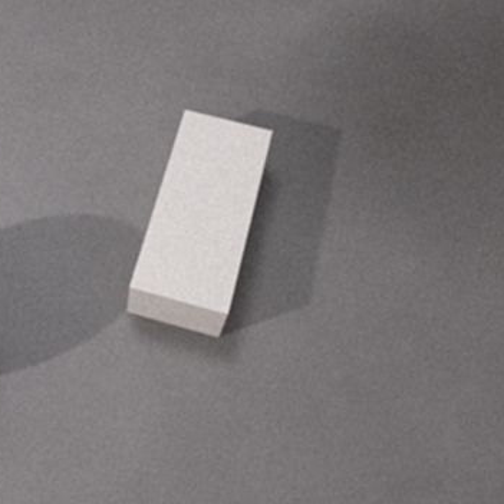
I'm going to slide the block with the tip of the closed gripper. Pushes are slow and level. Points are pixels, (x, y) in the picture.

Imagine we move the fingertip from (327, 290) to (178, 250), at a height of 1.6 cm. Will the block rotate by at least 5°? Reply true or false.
true
